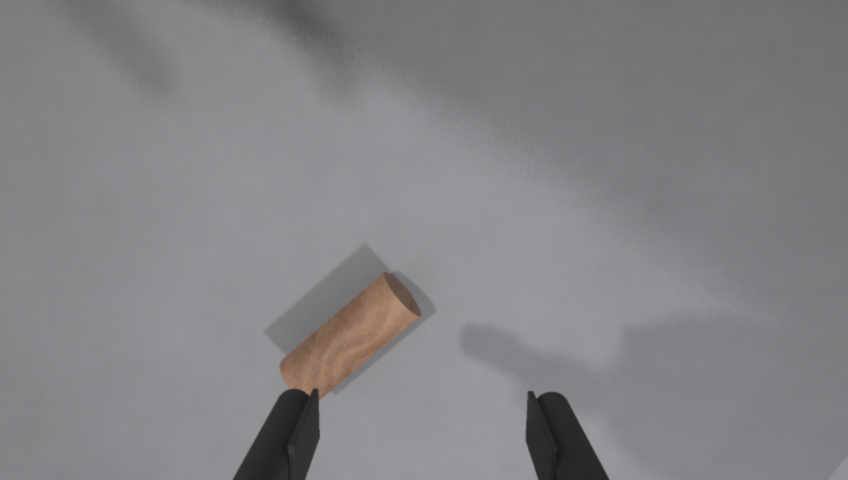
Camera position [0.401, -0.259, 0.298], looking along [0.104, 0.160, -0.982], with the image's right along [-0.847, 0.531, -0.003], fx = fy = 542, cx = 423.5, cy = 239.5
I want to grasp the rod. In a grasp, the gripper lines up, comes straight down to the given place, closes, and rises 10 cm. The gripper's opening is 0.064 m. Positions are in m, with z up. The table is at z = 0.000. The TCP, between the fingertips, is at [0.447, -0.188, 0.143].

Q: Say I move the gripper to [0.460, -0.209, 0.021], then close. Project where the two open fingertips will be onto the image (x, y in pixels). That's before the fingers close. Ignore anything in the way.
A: [321, 275] and [442, 277]

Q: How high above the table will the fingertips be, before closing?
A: 0.021 m

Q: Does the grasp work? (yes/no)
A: no
